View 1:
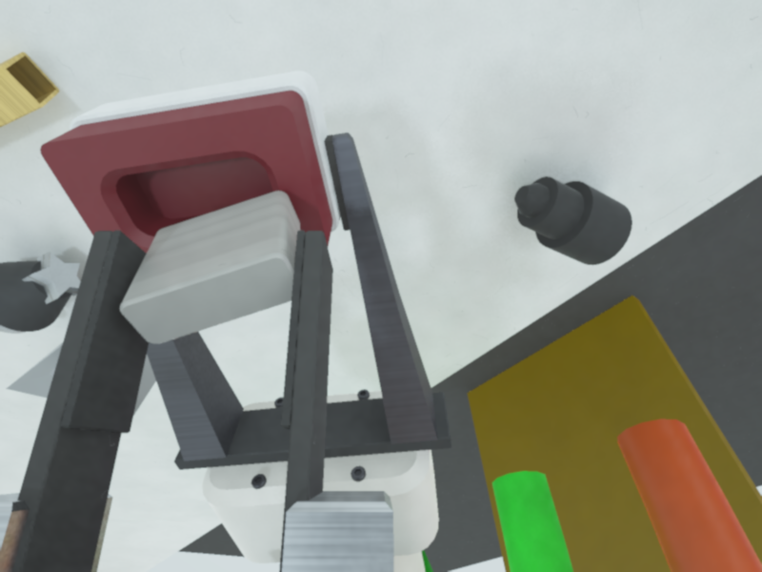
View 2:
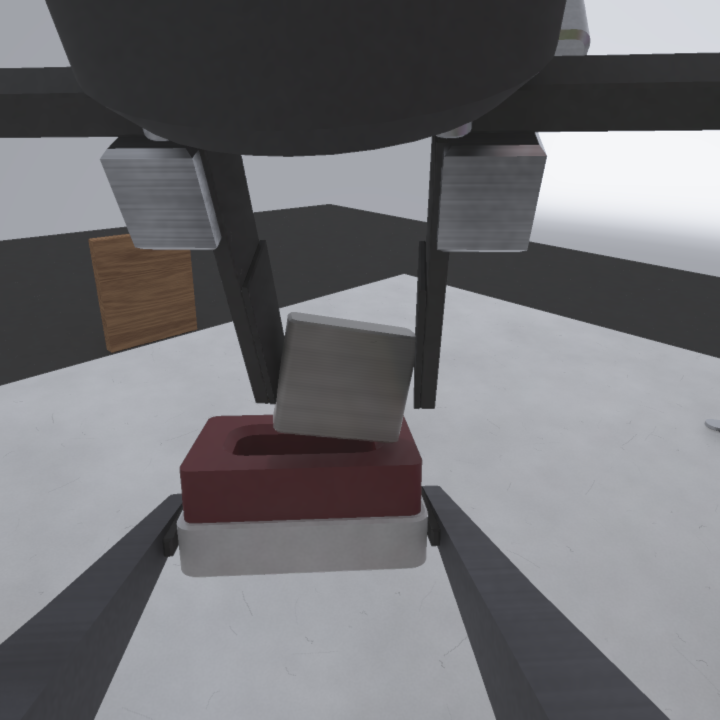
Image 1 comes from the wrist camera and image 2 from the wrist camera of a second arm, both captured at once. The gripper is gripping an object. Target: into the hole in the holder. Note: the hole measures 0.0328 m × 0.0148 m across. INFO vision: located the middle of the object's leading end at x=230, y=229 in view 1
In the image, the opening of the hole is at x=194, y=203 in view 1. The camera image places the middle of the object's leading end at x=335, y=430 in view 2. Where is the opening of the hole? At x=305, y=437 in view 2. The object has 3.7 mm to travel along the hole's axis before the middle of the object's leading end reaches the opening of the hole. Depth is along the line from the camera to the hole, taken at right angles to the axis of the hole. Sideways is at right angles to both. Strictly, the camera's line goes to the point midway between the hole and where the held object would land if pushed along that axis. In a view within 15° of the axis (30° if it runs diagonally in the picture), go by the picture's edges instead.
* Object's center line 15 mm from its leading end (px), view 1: x=221, y=269
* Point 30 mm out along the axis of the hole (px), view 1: x=123, y=292
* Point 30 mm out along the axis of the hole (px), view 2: x=301, y=310
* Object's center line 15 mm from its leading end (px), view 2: x=346, y=366
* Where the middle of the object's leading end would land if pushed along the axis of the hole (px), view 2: x=335, y=445
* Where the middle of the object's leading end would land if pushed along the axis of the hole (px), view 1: x=235, y=220
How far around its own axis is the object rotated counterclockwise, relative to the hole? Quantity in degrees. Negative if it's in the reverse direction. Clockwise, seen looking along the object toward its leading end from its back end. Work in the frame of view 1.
6
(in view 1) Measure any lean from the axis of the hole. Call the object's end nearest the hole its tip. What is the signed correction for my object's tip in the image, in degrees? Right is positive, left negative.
8°
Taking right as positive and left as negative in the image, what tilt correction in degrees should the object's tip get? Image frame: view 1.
8°
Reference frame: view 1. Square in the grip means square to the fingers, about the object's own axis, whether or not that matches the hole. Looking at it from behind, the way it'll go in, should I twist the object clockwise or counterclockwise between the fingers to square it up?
clockwise
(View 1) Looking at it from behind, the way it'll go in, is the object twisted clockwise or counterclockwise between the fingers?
counterclockwise
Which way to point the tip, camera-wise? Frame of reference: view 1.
Toward the camera.
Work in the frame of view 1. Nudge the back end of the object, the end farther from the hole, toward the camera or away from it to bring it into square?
Away from it
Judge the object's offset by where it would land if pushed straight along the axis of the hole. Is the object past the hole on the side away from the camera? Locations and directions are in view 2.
No
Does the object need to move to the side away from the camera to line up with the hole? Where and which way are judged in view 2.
Yes
